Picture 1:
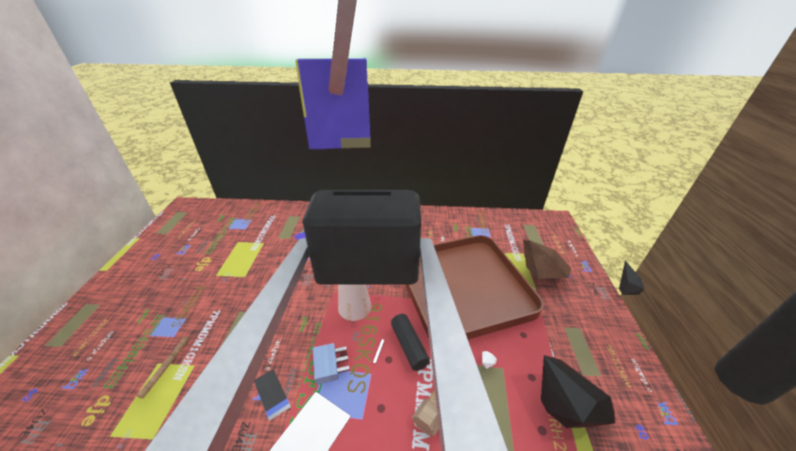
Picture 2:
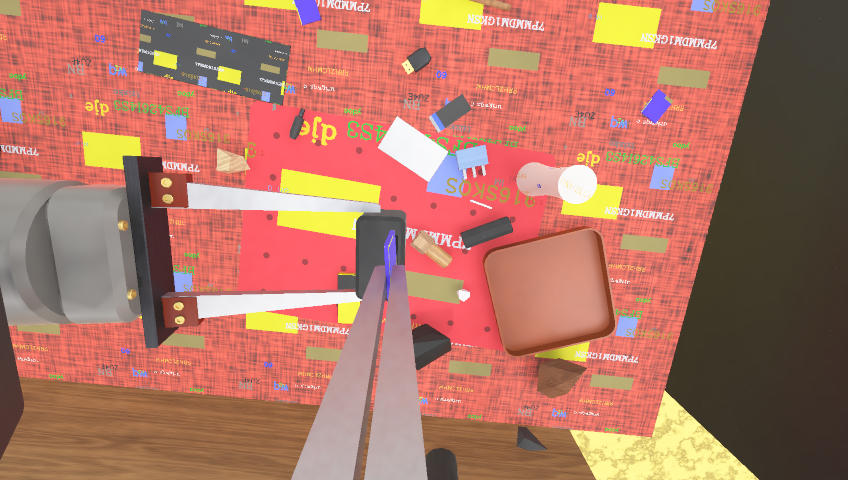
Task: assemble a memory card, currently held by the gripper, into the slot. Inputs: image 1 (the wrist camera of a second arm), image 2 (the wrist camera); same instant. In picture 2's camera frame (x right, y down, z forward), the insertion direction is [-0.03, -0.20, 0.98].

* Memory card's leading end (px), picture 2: [394, 254]
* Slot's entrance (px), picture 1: [361, 193]
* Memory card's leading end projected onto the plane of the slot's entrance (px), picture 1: [345, 192]
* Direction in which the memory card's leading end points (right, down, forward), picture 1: [-0.01, 0.80, 0.60]
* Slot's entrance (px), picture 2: [394, 258]
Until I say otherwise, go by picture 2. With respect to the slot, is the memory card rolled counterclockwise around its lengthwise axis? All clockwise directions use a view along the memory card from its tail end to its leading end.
Yes
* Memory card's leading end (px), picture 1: [340, 147]
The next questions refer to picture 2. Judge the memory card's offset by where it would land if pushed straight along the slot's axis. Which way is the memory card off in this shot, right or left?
It's off to the right.
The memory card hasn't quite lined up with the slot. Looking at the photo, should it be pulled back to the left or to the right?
It should be pulled back to the left.
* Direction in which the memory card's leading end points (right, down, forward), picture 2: [-0.01, -0.21, 0.98]
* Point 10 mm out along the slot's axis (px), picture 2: [393, 263]
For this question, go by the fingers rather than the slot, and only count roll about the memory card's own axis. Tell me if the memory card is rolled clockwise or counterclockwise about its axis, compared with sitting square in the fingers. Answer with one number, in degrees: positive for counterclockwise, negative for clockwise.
0
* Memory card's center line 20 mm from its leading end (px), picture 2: [390, 266]
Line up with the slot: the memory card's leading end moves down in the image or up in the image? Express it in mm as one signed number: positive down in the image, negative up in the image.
7.2
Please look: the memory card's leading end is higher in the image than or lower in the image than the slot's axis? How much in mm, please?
7.2 mm higher
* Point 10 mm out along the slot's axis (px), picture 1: [360, 172]
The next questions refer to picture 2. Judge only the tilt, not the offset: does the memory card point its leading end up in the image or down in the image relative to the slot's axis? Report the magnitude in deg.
0°
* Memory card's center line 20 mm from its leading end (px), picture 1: [335, 95]
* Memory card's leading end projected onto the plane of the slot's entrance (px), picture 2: [396, 245]
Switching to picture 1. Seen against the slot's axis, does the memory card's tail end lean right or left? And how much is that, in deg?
0°
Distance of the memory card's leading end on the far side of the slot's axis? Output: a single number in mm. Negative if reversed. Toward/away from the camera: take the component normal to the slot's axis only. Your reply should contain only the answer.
1.9
